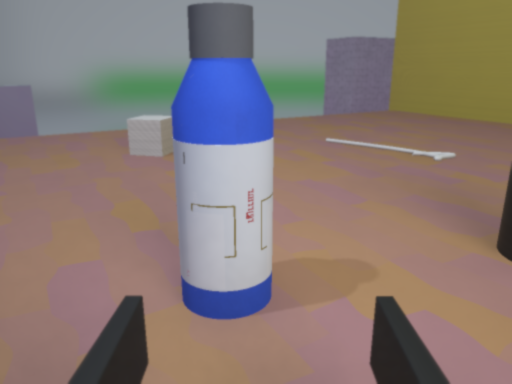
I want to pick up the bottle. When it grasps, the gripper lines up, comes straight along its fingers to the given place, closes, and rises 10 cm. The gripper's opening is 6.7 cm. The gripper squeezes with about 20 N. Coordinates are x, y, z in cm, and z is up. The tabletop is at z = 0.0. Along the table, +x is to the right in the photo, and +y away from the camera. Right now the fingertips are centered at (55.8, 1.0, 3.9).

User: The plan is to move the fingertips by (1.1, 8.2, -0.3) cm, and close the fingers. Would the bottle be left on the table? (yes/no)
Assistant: yes

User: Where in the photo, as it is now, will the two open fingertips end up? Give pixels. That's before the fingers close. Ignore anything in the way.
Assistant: (210, 234) and (348, 234)

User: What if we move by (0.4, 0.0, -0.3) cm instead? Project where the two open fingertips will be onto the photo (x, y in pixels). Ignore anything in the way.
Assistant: (159, 339) and (384, 339)
